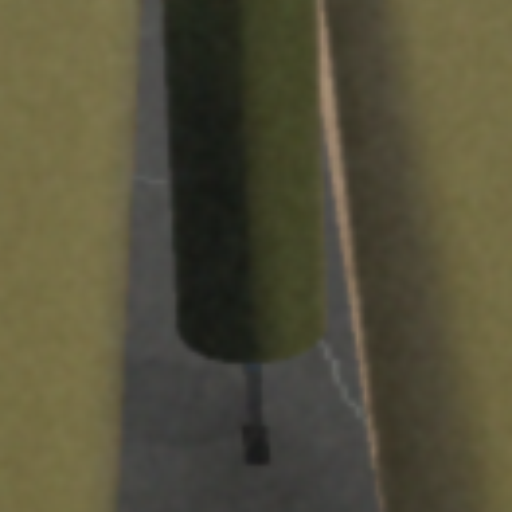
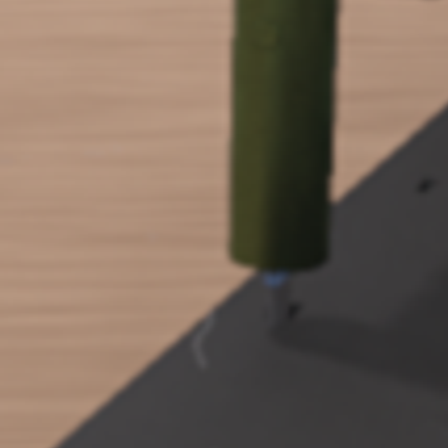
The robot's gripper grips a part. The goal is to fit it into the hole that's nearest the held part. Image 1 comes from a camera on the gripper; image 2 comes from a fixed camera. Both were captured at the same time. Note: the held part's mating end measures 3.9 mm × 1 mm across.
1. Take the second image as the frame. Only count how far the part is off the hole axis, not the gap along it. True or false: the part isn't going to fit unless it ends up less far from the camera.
False
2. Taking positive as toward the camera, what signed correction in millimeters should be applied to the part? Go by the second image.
-3 mm
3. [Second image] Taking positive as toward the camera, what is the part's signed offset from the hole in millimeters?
+3 mm
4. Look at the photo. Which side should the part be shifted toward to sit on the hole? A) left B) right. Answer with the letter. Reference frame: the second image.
B
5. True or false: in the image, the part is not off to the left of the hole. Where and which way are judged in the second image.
False
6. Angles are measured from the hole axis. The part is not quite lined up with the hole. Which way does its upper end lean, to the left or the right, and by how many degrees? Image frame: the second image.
To the right, 2.1°
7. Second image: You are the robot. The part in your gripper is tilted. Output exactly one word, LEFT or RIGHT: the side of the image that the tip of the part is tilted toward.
LEFT
